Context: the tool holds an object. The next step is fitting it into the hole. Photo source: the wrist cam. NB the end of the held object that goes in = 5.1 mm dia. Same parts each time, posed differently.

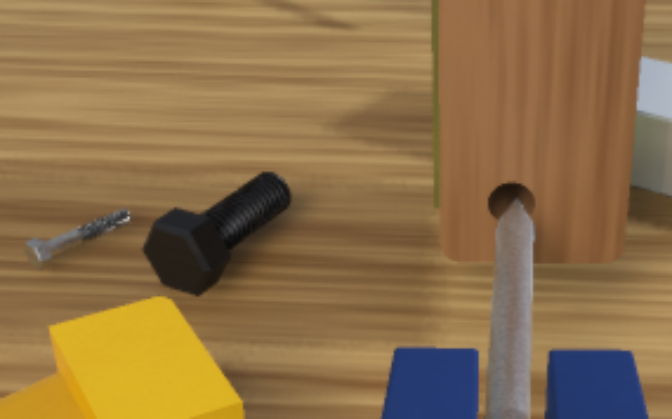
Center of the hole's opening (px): x=511, y=203
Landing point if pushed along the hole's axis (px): x=516, y=194

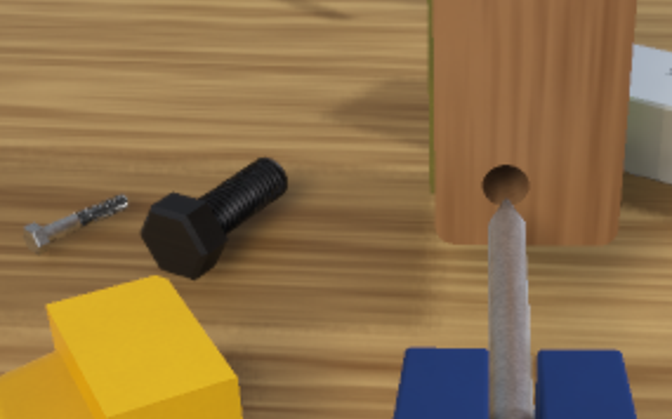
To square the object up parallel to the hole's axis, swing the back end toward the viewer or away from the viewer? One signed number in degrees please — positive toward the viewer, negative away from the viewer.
0
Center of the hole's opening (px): x=505, y=185
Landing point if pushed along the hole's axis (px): x=505, y=185

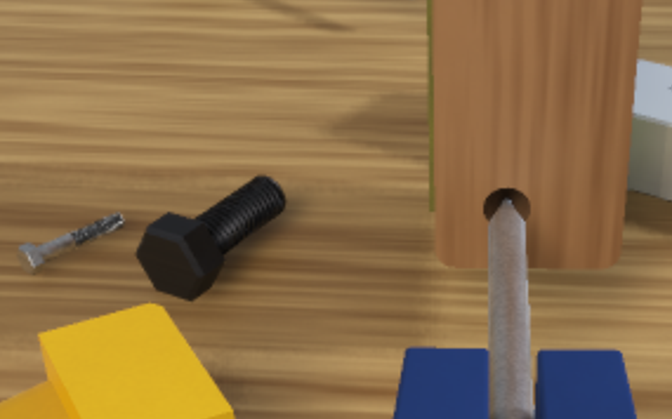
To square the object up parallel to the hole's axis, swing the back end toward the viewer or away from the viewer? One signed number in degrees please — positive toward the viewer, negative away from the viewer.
0
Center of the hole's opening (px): x=506, y=208
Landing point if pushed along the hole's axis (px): x=506, y=200

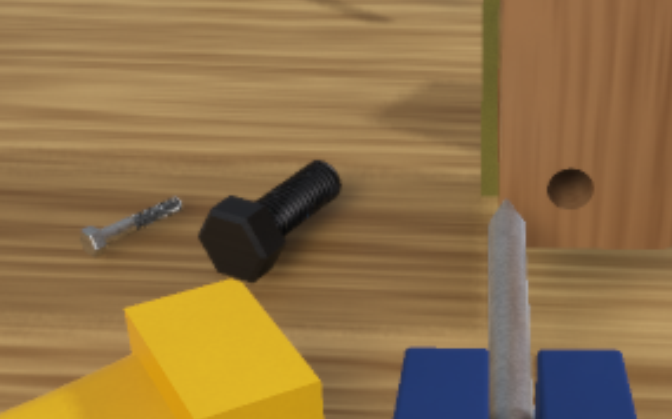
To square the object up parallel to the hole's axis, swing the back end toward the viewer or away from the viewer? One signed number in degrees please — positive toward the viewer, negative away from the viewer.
0
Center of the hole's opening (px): x=570, y=189
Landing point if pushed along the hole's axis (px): x=505, y=183

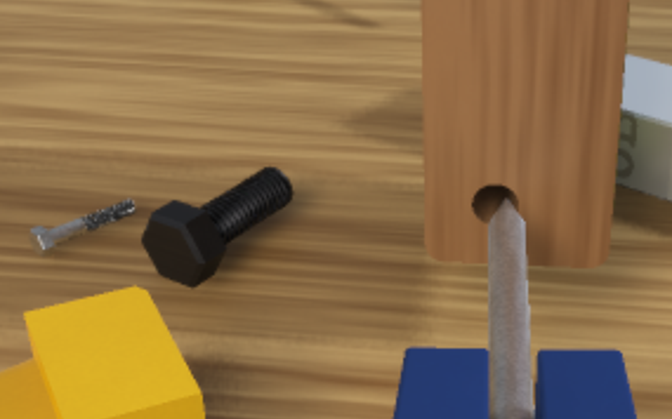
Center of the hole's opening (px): x=495, y=205
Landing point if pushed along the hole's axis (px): x=506, y=194

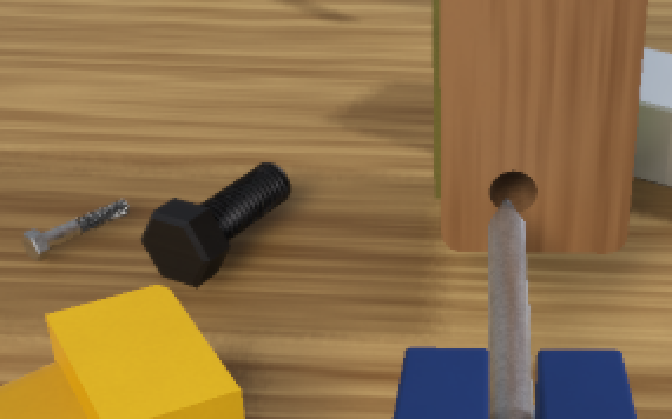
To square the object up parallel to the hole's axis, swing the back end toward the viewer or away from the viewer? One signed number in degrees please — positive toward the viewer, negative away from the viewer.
0
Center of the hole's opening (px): x=513, y=192
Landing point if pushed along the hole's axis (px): x=506, y=196

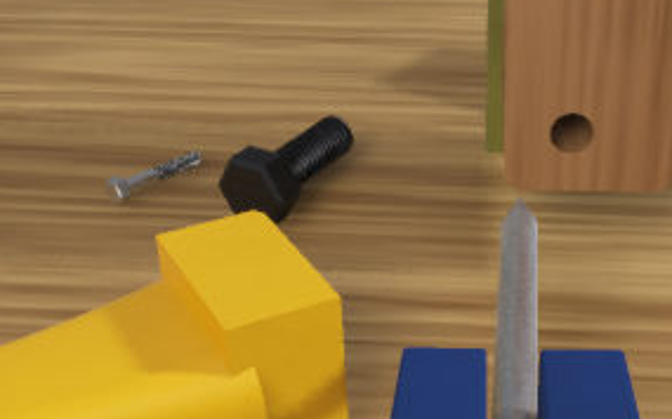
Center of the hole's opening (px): x=571, y=133
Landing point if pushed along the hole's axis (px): x=517, y=139

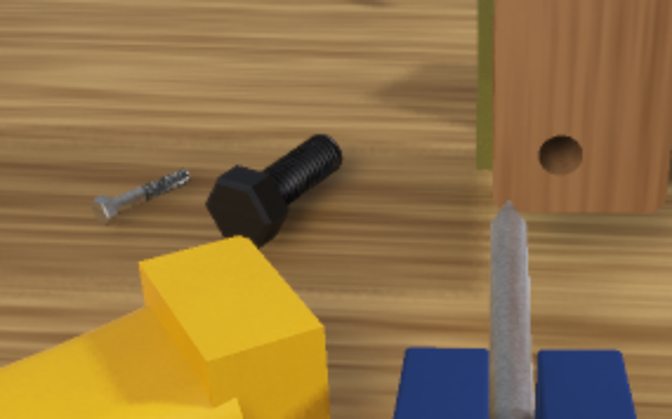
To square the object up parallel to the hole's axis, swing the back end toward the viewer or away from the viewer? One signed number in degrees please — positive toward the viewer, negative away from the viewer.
0
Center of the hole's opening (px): x=560, y=155
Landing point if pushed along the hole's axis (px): x=506, y=151
